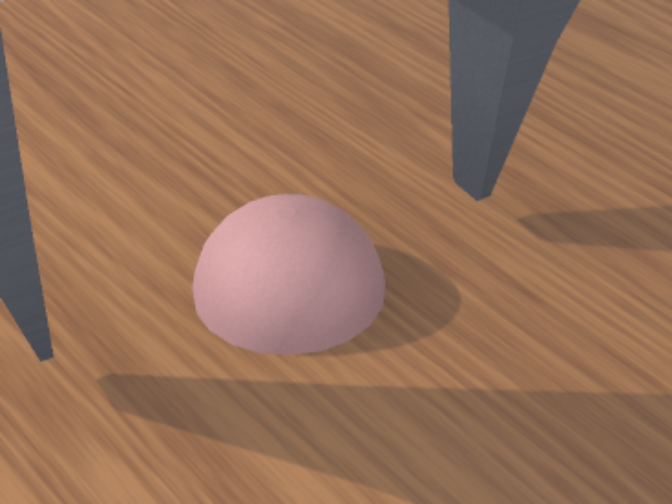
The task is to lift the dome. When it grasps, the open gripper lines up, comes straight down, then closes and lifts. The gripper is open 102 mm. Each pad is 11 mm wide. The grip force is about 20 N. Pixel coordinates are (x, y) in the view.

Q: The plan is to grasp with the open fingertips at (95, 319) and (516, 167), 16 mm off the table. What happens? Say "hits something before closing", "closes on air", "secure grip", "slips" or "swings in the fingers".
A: slips
